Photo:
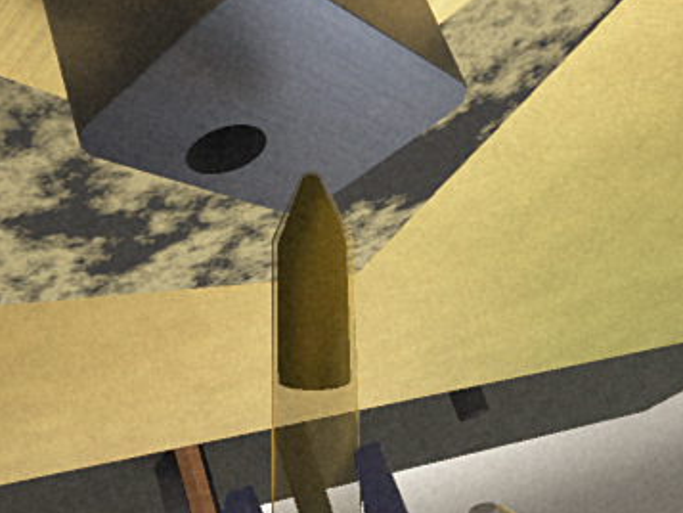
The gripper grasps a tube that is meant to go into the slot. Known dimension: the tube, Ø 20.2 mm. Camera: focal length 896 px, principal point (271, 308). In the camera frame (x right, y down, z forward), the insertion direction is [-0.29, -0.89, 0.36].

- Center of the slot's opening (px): (226, 150)
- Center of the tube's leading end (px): (310, 175)
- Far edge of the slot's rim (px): (234, 170)
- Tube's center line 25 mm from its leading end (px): (312, 266)
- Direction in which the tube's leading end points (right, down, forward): [0.00, -0.94, 0.33]
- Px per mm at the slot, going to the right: 3.8
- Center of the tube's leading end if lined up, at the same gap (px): (243, 203)
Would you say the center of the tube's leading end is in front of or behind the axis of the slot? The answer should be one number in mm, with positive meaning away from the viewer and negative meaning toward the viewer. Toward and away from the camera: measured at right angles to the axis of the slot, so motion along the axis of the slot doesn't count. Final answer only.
-2.0
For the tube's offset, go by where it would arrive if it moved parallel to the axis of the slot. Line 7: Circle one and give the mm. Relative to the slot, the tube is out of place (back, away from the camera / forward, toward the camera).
Forward, toward the camera, 2.0 mm
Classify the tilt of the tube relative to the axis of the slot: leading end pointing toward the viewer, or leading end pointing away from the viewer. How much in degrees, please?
0°
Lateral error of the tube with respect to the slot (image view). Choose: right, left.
Right
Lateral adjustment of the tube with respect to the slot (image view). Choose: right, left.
Left
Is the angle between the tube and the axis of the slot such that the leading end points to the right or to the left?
Right
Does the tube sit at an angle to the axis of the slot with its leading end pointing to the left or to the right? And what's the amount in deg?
17° right
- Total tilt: 17°
